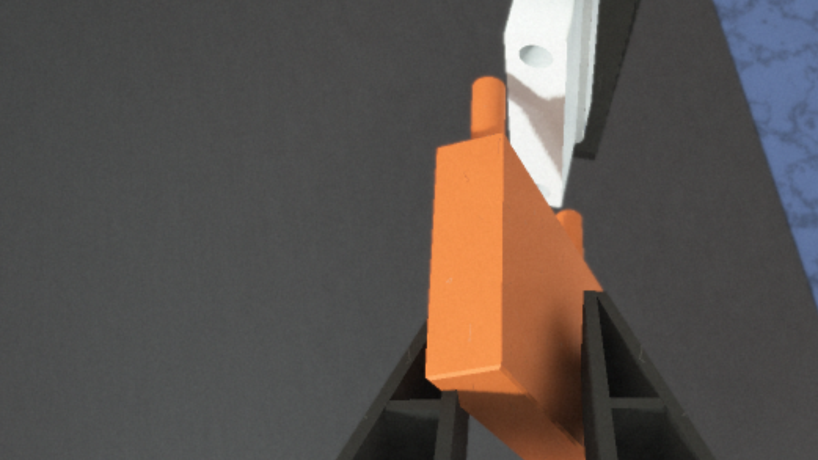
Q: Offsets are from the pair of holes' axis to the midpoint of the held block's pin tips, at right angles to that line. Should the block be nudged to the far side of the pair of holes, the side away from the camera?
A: No
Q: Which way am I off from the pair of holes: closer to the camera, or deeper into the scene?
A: Deeper into the scene.
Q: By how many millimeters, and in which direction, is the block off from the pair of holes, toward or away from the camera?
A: 4 mm away from the camera
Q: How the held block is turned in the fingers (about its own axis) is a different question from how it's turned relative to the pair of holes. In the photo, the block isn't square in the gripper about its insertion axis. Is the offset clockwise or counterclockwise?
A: Counterclockwise
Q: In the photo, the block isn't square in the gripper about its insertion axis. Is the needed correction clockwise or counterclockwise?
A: Clockwise
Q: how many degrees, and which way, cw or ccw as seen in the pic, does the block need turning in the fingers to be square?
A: 21° cw
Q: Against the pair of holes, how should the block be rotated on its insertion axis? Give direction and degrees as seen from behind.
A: Clockwise 20°
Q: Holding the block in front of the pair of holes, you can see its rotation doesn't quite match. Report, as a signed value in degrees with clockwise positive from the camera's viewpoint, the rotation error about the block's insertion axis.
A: -20 degrees
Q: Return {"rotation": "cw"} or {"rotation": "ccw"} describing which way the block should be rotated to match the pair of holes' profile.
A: {"rotation": "cw"}
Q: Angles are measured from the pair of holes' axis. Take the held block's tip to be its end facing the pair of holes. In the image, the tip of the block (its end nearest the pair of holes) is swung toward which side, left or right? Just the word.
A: left
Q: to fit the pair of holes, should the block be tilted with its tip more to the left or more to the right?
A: right
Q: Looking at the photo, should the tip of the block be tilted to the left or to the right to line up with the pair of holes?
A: To the right.
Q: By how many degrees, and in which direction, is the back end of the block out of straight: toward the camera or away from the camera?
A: 5°, toward the camera
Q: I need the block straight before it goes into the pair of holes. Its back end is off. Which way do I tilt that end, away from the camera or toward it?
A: Away from the camera.
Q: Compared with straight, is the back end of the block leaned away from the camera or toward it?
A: Toward the camera
